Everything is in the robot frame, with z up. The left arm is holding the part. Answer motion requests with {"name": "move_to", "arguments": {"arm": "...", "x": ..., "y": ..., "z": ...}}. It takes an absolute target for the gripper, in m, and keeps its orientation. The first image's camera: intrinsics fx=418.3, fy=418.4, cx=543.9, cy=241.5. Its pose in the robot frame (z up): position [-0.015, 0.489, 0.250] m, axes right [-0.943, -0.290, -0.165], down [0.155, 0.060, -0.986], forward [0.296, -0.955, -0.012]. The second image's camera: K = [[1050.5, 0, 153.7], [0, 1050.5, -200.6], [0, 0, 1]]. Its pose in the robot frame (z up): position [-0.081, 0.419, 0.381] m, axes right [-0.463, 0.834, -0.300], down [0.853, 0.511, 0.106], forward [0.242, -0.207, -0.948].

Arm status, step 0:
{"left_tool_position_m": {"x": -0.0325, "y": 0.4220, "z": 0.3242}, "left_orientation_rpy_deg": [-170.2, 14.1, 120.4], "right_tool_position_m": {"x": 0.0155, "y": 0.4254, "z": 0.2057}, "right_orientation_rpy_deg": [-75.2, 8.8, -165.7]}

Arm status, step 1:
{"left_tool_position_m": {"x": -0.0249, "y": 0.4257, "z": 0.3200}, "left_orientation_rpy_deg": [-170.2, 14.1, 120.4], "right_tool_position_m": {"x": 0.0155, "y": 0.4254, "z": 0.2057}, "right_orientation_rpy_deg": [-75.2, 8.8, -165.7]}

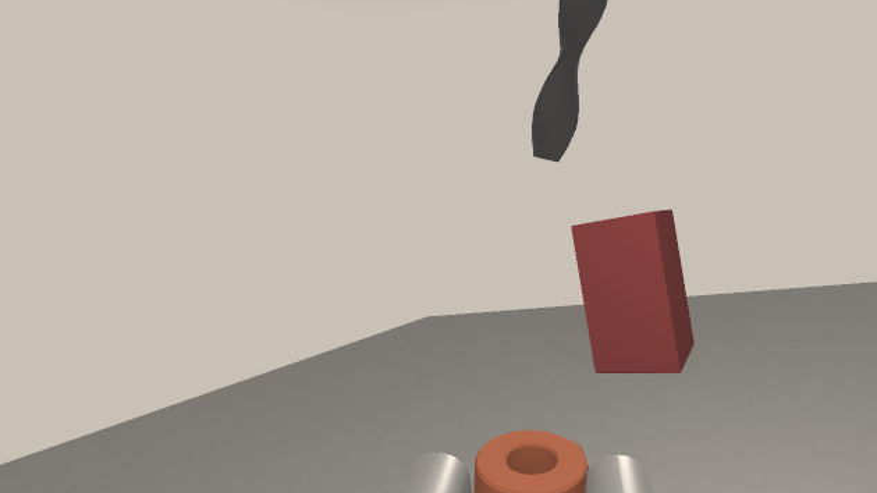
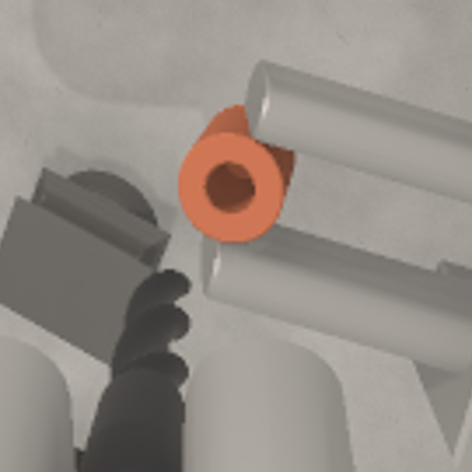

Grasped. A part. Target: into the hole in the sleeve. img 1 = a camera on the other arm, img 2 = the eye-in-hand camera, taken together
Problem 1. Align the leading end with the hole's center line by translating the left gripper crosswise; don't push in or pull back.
{"name": "move_to", "arguments": {"arm": "left", "x": -0.0248, "y": 0.4276, "z": 0.3200}}

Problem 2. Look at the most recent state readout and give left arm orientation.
[-170.2, 14.1, 120.4]

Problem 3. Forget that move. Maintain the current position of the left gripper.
{"name": "move_to", "arguments": {"arm": "left", "x": -0.0249, "y": 0.4257, "z": 0.3200}}
